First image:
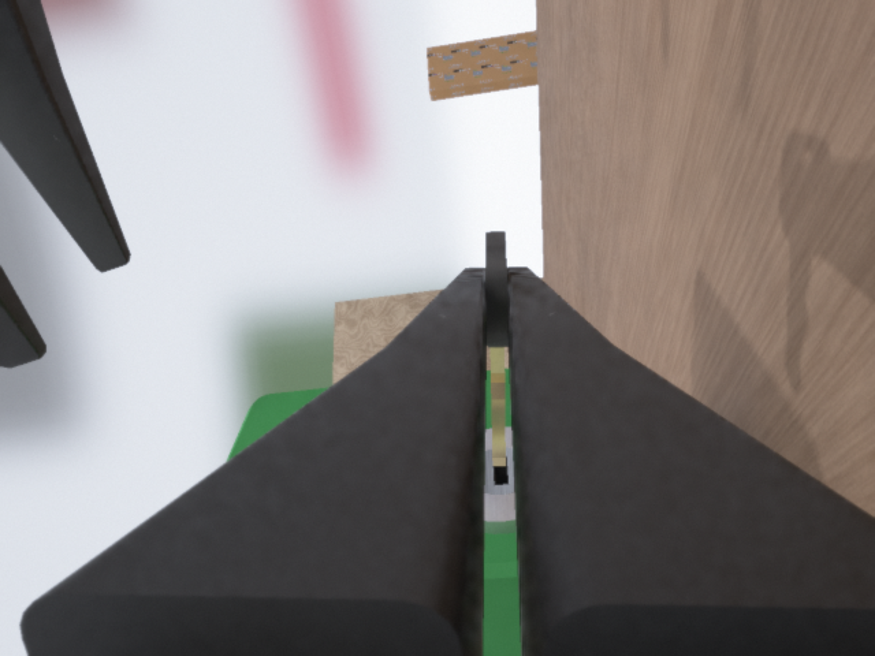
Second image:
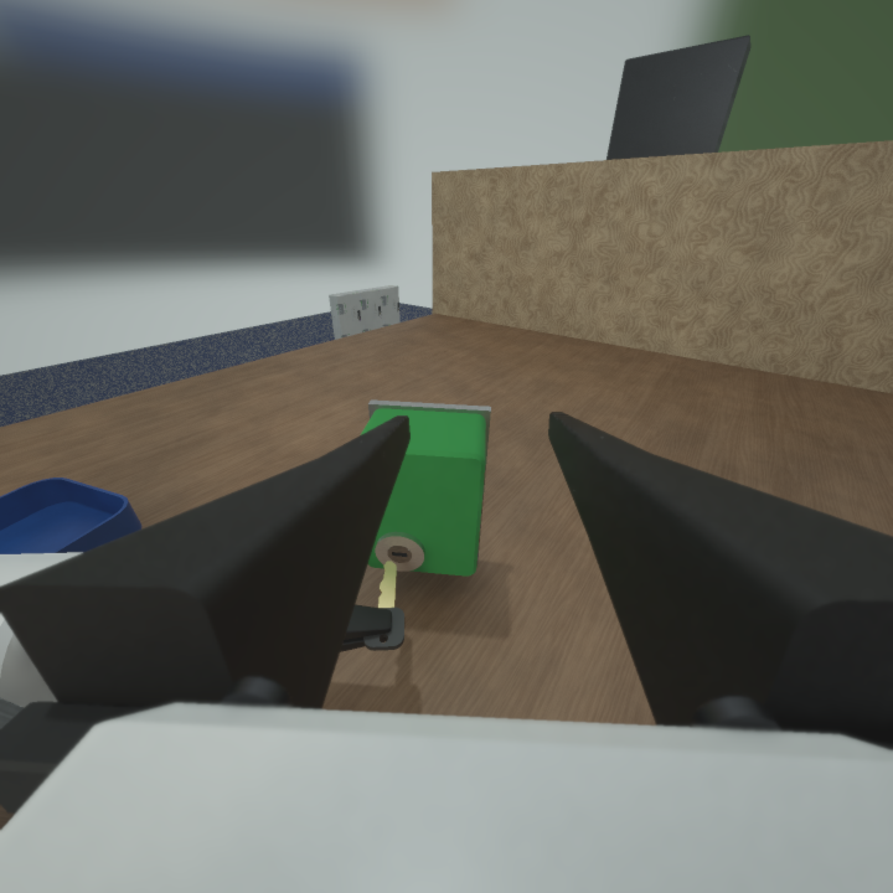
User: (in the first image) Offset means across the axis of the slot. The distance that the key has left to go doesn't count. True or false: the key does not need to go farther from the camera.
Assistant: False
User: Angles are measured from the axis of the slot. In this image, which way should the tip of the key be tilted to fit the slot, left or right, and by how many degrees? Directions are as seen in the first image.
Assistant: Right, 6 degrees
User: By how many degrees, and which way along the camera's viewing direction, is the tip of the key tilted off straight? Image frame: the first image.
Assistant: 9° toward the camera
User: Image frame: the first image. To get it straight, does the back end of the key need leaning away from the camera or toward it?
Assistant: Toward the camera
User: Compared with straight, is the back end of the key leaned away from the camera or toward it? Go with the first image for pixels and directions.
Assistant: Away from the camera
